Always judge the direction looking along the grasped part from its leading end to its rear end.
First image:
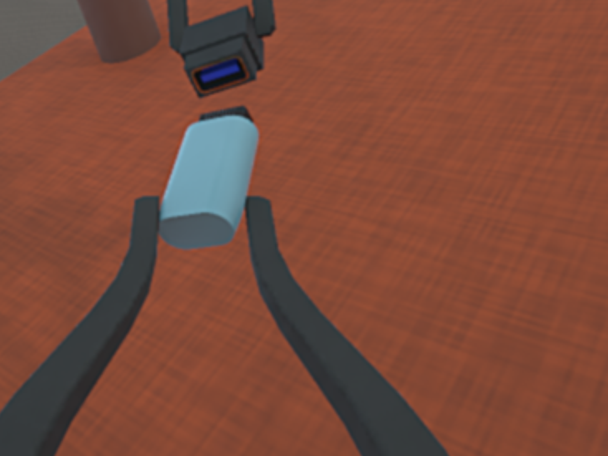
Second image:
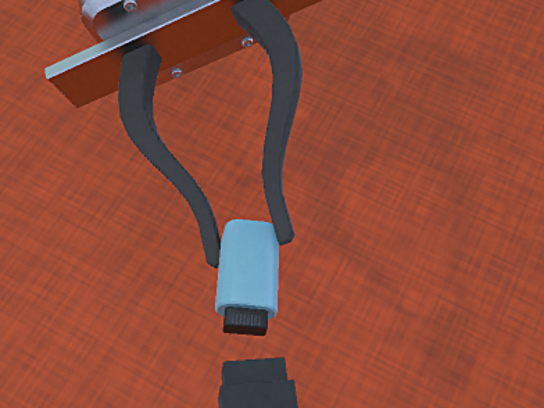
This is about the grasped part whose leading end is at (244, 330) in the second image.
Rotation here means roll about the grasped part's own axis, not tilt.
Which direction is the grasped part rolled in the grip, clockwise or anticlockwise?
Clockwise
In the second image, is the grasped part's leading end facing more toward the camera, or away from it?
Toward
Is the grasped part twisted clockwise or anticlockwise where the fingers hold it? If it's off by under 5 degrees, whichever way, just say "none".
Clockwise
